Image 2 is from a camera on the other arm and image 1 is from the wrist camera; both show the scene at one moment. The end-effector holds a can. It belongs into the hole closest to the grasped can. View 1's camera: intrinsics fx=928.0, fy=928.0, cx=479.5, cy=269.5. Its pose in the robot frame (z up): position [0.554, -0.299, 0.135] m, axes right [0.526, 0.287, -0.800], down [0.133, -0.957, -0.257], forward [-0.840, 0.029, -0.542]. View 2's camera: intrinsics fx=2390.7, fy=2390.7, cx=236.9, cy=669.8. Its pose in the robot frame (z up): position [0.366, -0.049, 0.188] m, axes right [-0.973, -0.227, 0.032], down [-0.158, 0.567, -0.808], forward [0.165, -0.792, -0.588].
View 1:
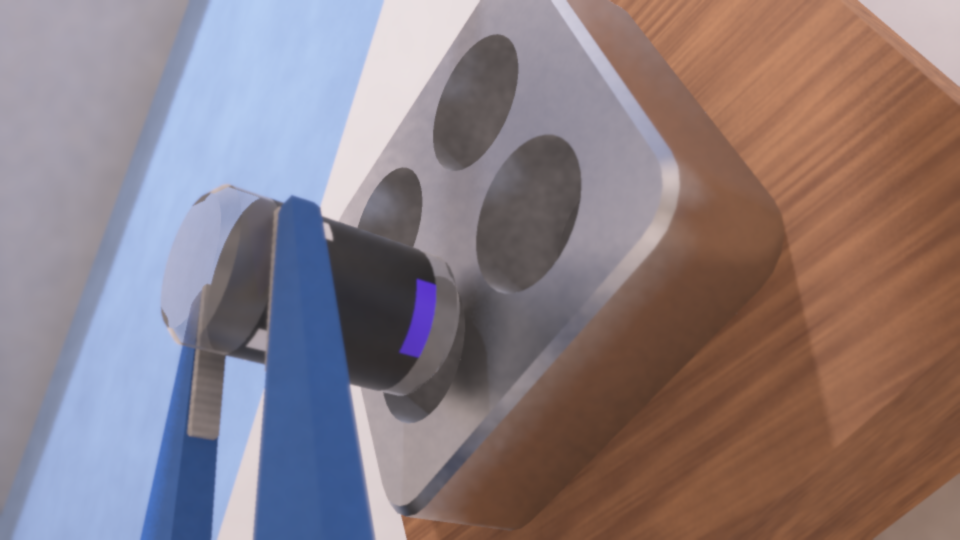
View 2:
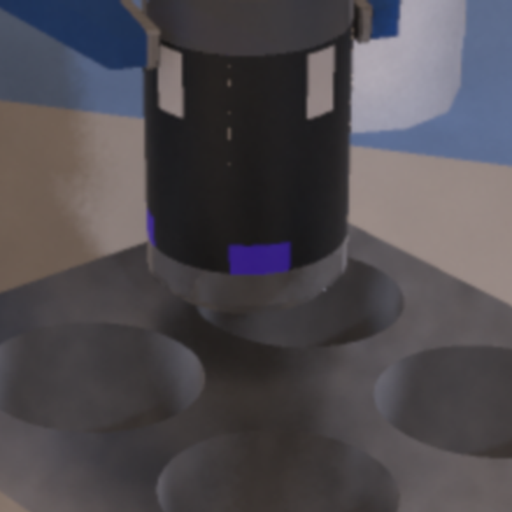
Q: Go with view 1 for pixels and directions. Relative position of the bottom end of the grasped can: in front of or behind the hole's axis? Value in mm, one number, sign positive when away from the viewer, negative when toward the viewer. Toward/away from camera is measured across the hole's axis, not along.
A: -5.9

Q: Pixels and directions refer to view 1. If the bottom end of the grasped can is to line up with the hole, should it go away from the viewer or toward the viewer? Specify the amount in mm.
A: 5.9 mm away
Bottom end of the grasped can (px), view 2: [247, 274]
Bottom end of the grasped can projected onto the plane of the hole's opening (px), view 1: [443, 332]
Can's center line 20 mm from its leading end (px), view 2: [247, 119]
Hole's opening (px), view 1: [420, 348]
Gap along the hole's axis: 4.2 mm
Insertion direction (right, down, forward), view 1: [0.80, 0.26, 0.54]
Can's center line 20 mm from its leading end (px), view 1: [317, 296]
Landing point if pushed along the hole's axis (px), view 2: [246, 305]

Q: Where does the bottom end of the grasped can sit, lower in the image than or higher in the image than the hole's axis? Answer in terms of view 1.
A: Higher

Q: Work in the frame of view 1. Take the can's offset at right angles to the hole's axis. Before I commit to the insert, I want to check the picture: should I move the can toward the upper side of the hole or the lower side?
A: Move it toward the lower side in the picture.

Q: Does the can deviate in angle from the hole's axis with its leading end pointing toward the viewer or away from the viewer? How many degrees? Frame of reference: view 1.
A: 2 degrees away

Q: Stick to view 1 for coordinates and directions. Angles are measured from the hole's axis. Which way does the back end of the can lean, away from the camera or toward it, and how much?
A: Toward the camera, 2 degrees.
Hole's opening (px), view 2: [298, 296]
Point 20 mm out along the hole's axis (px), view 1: [318, 322]
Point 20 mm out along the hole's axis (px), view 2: [306, 144]
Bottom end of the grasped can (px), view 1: [422, 326]
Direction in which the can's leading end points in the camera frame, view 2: [0.00, 0.80, 0.60]
